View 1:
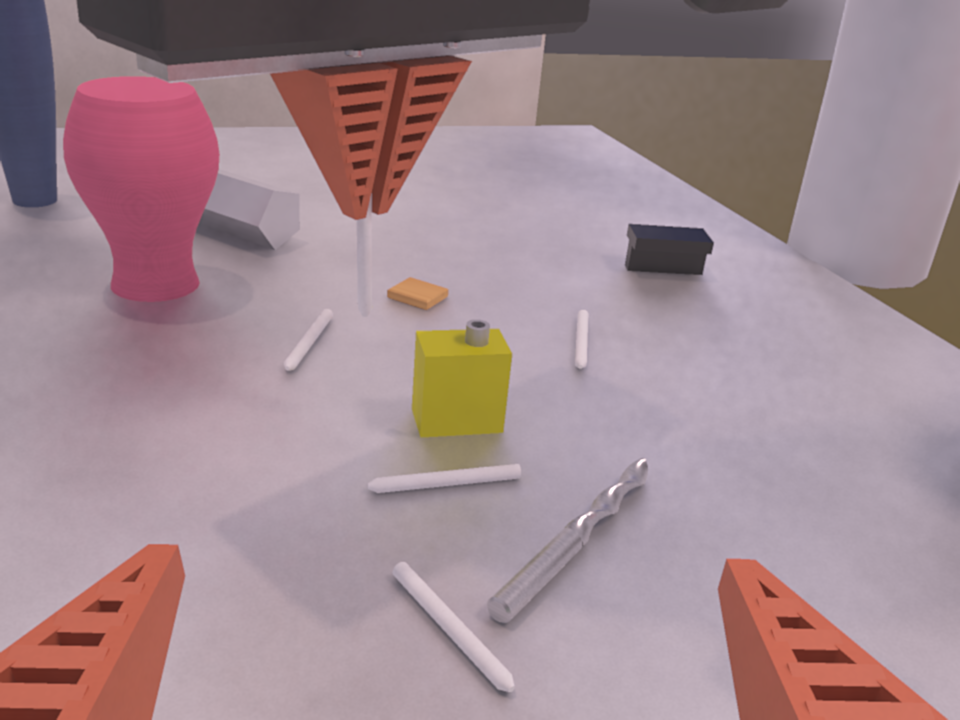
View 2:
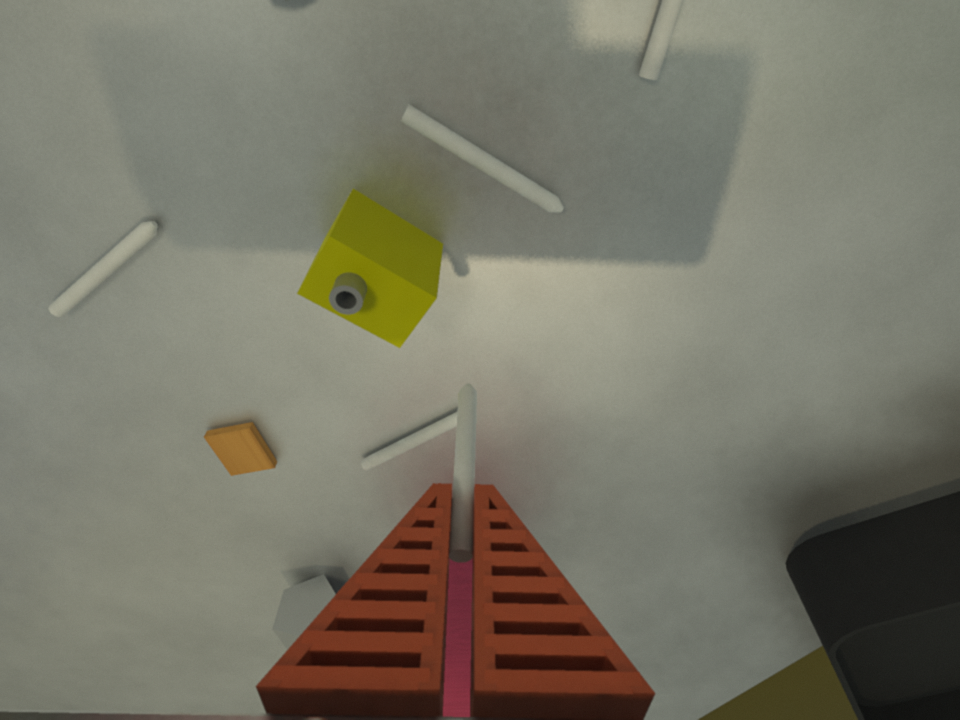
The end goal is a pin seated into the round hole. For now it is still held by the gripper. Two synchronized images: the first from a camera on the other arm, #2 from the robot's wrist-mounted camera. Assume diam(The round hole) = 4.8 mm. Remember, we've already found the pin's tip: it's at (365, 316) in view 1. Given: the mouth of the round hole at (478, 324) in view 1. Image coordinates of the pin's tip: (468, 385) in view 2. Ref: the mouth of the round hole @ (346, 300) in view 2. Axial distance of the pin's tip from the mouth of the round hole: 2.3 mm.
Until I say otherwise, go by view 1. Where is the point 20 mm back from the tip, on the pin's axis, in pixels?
(364, 255)
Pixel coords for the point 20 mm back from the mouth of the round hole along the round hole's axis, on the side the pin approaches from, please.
(483, 267)
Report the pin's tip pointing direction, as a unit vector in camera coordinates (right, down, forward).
[-0.04, 0.90, 0.43]
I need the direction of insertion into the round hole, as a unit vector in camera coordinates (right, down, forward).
[-0.08, 0.88, 0.48]
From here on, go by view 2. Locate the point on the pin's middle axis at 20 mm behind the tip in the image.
(465, 446)
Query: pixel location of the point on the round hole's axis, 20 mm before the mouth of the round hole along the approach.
(327, 350)
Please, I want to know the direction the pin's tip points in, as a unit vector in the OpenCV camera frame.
[0.02, -0.65, 0.76]
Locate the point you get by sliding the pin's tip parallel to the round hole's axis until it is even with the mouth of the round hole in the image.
(468, 380)
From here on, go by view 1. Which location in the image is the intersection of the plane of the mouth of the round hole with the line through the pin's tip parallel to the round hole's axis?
(364, 322)
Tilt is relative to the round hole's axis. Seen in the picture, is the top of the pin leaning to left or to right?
left
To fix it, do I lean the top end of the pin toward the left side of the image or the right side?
Right side
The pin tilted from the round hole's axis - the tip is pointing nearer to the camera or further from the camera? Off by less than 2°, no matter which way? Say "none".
nearer
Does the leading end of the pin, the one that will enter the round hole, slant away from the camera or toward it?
toward
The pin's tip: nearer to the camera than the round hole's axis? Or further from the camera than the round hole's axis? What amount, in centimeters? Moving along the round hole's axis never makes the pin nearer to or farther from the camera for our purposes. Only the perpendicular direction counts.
nearer, 0.37 cm
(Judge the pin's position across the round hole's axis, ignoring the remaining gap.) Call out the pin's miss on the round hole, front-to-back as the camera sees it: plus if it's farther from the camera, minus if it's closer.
-3.7 mm
